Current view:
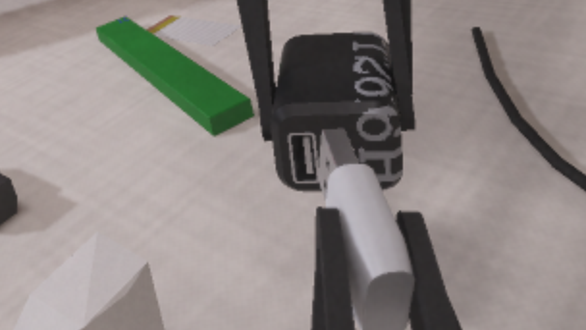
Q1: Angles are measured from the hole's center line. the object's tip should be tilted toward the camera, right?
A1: no
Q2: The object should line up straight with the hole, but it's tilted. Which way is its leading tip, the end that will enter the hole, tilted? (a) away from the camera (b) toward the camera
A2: b
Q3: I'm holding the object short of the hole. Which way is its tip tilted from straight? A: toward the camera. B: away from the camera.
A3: A
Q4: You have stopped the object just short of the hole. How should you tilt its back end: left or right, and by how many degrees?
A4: Left, 15°
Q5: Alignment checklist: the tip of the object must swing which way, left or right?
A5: right
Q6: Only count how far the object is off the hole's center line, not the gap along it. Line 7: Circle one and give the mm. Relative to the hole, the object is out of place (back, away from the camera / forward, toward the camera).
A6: Forward, toward the camera, 13 mm
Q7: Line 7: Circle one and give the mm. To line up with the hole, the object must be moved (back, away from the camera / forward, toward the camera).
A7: Back, away from the camera, 13 mm
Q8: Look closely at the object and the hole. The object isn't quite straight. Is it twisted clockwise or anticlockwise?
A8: clockwise
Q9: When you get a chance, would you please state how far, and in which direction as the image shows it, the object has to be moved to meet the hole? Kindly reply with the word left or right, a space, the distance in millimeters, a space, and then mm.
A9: left 5 mm
